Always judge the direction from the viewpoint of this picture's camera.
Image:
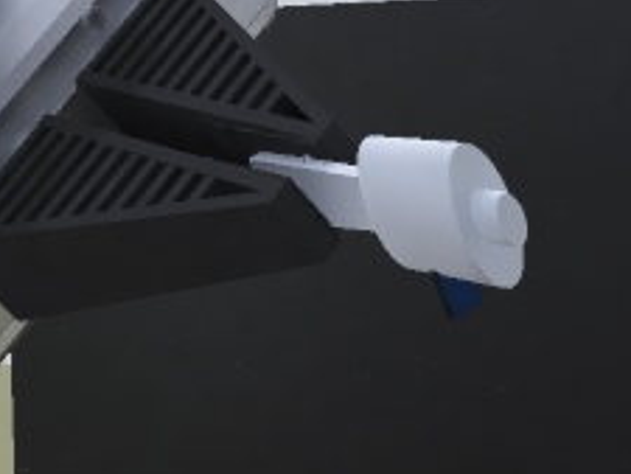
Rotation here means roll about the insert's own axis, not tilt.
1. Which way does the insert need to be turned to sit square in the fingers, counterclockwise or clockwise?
counterclockwise
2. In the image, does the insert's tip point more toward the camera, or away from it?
toward
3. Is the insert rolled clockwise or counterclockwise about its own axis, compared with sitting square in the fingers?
clockwise
